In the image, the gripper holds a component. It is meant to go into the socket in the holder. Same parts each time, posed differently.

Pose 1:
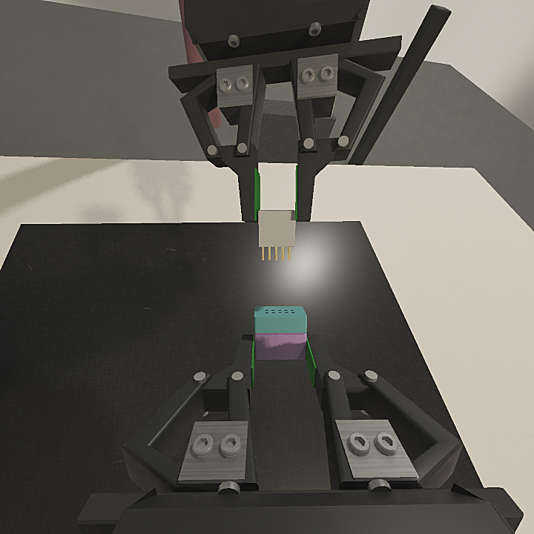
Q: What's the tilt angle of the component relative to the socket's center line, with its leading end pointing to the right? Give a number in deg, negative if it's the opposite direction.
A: 0

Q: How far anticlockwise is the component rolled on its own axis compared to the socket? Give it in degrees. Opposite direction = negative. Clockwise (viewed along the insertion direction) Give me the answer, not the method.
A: 1

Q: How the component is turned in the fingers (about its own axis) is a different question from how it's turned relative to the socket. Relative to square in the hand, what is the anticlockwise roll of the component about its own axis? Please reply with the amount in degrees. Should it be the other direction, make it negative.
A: 11

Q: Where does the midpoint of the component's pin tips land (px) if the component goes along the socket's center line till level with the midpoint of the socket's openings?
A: x=275, y=308

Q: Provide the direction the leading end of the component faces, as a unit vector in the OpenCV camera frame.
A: [0.00, 0.96, 0.28]

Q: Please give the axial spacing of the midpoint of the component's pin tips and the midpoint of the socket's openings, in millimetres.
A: 27.7

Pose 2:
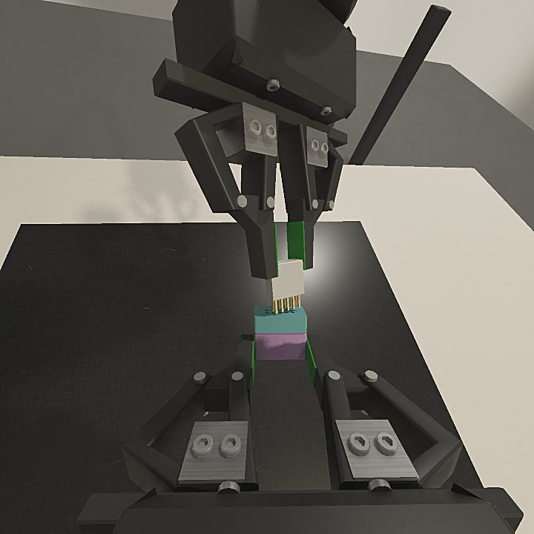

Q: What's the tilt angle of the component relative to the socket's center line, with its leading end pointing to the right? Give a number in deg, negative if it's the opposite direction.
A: 4

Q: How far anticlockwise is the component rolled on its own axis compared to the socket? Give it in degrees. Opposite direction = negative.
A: 25

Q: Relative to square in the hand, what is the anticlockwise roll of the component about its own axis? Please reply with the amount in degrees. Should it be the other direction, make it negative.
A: -16

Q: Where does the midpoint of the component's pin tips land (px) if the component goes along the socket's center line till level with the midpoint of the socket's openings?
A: x=286, y=311

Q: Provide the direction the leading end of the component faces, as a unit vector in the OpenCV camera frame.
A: [0.08, 0.98, 0.19]

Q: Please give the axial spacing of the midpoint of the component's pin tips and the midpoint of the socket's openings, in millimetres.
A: 1.6

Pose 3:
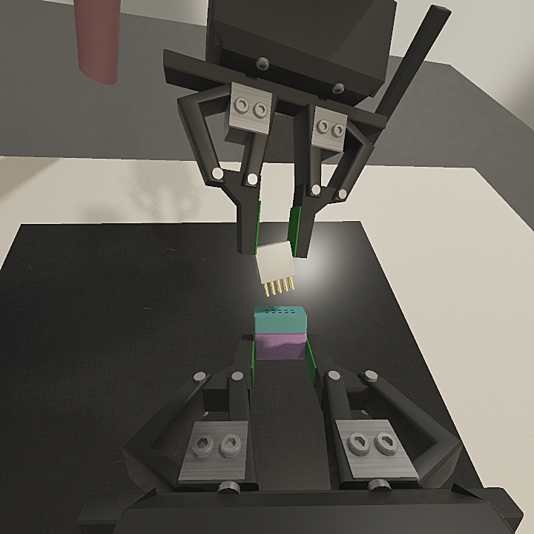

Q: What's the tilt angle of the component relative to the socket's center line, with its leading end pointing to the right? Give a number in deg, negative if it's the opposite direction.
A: 11

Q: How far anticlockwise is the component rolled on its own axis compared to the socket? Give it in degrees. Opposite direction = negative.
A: 13

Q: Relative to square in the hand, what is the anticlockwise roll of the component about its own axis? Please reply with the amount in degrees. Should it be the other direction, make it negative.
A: -5

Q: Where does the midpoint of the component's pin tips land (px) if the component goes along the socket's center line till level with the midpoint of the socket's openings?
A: x=279, y=311

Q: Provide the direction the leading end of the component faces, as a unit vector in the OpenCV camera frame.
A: [0.20, 0.96, 0.19]

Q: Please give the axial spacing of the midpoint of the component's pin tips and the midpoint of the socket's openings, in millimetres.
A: 10.8

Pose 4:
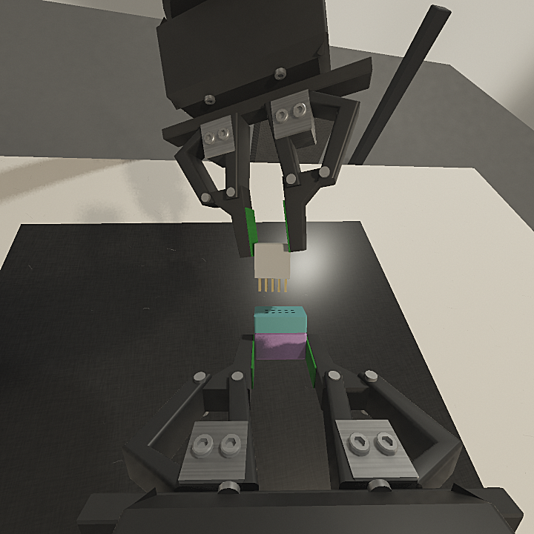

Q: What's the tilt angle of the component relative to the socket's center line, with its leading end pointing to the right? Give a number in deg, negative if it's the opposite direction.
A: 0

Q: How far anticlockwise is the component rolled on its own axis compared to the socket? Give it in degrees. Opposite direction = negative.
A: -8

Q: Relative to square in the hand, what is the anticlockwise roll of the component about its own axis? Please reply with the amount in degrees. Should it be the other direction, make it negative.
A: 11

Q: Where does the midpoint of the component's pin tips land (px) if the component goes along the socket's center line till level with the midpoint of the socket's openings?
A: x=272, y=309

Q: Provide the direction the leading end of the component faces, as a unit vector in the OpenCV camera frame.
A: [0.00, 0.99, 0.16]

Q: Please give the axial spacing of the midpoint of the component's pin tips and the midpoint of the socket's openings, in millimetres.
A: 10.6

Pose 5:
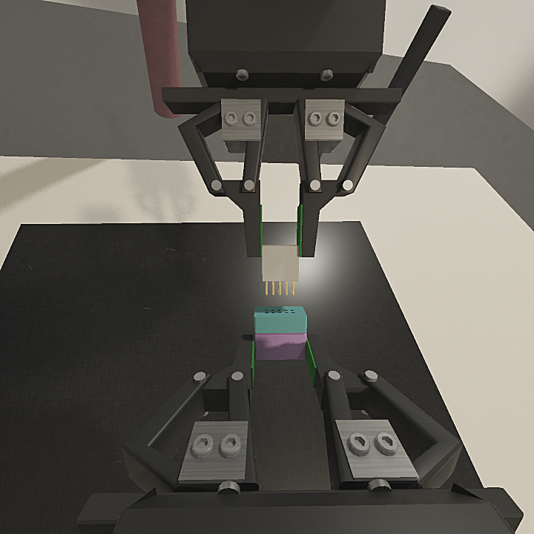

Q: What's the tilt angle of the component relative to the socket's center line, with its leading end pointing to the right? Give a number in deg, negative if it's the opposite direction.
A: 0

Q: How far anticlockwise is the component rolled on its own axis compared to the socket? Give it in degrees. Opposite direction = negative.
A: 0

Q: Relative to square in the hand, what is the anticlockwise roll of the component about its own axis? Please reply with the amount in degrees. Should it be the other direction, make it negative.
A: 0

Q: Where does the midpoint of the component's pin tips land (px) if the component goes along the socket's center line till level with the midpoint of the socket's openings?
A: x=279, y=311

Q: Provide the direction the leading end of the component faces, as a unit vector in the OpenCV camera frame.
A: [0.00, 0.99, 0.16]

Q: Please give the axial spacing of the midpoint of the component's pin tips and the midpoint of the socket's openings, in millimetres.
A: 9.9

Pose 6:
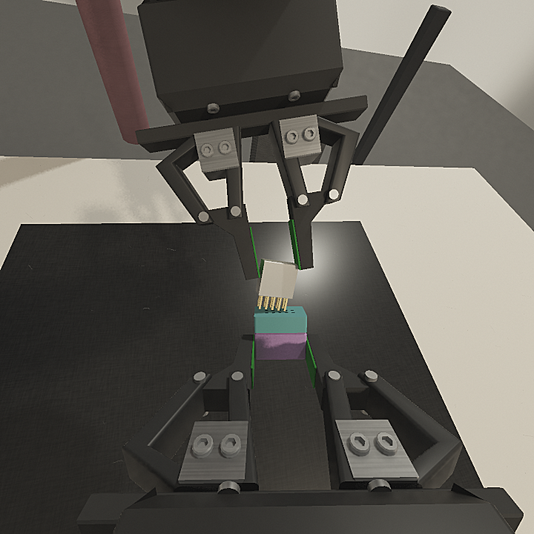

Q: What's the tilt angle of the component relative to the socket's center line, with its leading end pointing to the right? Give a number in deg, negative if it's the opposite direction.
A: -10

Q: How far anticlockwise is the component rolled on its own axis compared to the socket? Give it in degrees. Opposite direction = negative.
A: 13

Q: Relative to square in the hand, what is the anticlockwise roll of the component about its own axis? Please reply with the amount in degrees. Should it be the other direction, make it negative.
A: 9

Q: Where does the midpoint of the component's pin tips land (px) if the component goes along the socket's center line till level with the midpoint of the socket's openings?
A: x=271, y=311

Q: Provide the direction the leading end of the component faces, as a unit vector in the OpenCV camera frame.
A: [-0.17, 0.97, 0.17]

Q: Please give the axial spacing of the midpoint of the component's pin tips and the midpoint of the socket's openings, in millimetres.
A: 1.5

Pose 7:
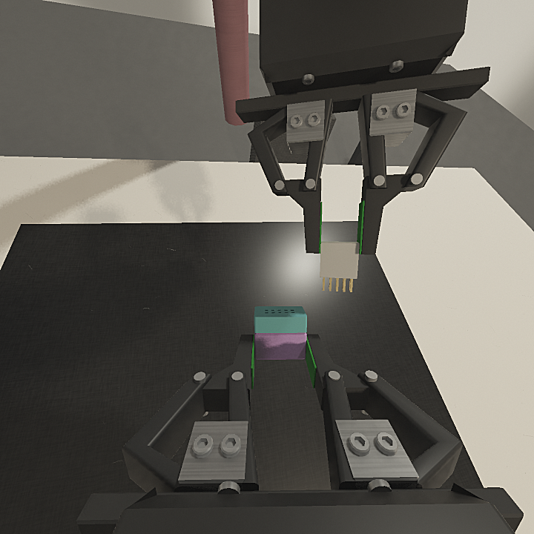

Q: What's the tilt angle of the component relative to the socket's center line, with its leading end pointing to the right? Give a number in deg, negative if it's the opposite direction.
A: 0

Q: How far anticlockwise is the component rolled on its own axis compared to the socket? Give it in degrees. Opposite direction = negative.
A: -14

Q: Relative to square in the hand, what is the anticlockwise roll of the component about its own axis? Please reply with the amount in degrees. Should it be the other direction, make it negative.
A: 0

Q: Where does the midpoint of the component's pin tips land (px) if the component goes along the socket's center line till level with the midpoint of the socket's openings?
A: x=335, y=310

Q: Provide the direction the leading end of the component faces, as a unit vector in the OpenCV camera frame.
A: [0.00, 0.98, 0.18]

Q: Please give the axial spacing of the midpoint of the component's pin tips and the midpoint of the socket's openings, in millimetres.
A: 11.3

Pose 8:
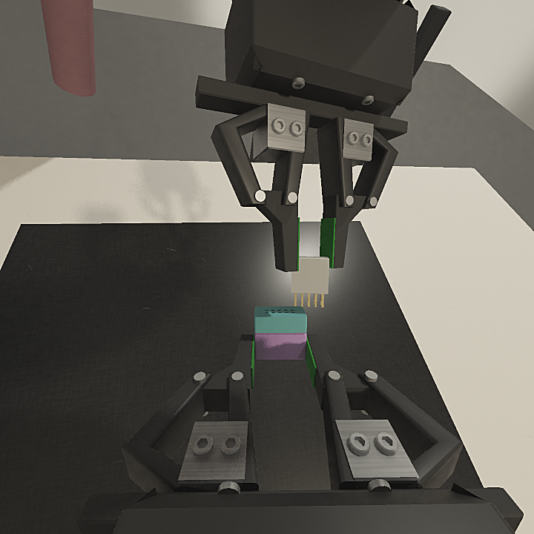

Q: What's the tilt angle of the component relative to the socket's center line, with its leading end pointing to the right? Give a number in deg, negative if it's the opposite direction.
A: 0

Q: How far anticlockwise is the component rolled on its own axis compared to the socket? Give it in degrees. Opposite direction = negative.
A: -8

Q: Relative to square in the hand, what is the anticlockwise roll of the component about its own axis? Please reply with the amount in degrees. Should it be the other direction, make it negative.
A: -29

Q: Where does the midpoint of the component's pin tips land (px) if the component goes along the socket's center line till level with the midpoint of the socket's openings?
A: x=308, y=311

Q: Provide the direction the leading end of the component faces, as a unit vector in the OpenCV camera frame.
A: [0.00, 0.99, 0.16]

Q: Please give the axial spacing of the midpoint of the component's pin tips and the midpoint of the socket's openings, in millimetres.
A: 3.6
